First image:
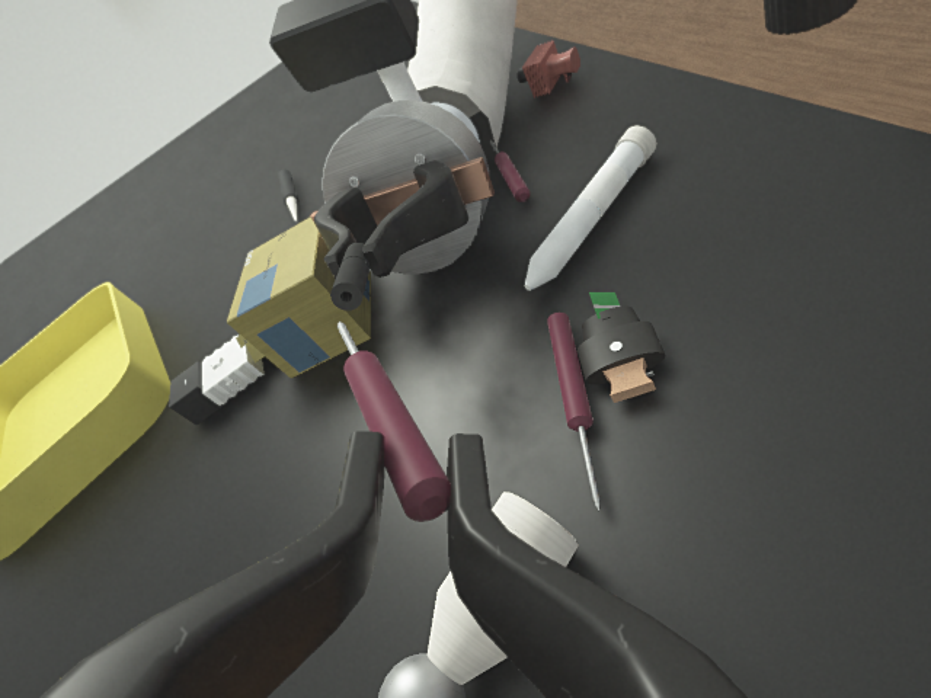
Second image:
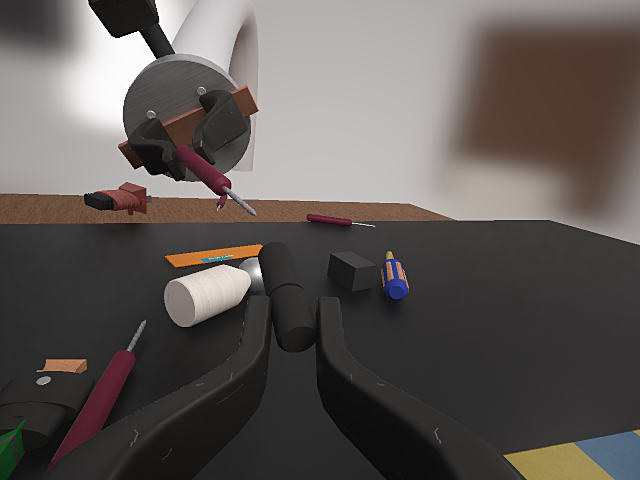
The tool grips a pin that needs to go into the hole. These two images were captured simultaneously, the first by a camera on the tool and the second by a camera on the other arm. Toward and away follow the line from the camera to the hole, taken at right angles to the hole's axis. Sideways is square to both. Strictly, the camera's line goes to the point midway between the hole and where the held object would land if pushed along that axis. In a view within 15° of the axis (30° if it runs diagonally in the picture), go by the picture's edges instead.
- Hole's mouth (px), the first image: (346, 296)
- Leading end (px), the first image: (339, 322)
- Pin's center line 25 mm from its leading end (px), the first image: (356, 357)
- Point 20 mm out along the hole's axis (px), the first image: (337, 327)
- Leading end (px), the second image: (256, 215)
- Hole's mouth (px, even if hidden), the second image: (274, 255)
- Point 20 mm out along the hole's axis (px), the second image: (265, 226)
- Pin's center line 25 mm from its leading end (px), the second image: (228, 191)
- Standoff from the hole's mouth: 23.2 mm
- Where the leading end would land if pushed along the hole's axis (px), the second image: (265, 249)
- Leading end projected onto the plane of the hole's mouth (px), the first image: (350, 287)

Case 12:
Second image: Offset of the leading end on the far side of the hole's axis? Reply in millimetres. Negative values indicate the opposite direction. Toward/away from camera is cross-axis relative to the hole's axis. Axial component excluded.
-3.2

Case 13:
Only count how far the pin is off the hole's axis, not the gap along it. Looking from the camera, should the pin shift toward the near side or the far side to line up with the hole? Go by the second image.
Far side

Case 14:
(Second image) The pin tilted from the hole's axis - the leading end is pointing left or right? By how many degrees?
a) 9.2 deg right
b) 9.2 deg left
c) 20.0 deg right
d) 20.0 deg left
c

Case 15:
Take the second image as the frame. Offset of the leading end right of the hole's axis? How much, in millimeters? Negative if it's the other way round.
-2.0

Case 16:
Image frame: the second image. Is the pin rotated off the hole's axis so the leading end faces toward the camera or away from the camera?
Away
